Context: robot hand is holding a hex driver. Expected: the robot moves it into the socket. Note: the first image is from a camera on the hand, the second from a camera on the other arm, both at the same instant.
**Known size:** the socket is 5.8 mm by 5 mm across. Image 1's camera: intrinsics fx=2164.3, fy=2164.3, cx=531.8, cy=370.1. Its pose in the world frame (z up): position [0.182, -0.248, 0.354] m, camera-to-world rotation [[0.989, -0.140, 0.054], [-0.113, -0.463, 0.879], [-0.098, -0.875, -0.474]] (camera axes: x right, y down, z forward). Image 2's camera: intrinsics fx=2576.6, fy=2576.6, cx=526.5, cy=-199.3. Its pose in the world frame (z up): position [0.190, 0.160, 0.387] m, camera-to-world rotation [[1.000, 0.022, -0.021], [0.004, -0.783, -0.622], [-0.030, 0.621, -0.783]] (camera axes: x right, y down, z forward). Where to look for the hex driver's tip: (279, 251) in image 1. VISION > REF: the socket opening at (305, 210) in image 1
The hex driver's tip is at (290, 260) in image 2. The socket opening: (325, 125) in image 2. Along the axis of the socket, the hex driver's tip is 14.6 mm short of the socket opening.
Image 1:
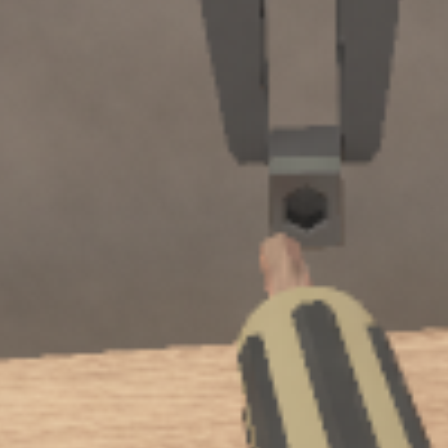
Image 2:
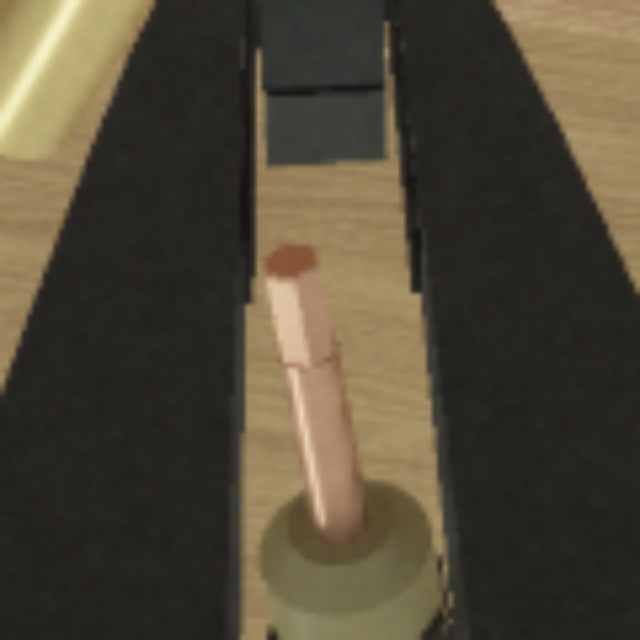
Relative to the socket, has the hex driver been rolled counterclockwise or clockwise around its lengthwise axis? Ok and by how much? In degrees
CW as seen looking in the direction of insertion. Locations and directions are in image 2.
Hard to tell from this view: somewhere between 12.0° clockwise and 16.0° counterclockwise. A closer look or another angle would help.

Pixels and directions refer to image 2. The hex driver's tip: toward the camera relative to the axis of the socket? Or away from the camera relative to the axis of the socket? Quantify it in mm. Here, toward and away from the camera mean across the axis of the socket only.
Away, 0.9 mm

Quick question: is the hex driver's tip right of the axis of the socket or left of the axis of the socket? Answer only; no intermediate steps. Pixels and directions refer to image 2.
Left

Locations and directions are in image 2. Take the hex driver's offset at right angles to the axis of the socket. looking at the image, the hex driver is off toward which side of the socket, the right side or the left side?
the left side

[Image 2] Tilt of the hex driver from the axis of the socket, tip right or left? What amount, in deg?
Left, 5.7°

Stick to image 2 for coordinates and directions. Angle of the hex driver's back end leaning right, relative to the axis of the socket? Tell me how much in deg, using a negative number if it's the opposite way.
5.7

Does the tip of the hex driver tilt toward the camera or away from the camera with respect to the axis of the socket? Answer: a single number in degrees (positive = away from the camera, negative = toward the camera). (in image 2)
-1.2
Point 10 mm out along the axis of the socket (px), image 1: (306, 233)
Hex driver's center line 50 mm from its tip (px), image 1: (324, 407)
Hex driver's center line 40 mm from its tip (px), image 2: (352, 582)
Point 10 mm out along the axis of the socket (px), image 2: (330, 222)
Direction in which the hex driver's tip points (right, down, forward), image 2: [-0.09, -0.83, -0.55]
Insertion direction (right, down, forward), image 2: [0.01, -0.85, -0.52]
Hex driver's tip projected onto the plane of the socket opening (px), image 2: (283, 121)
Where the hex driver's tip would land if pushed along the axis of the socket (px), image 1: (280, 217)
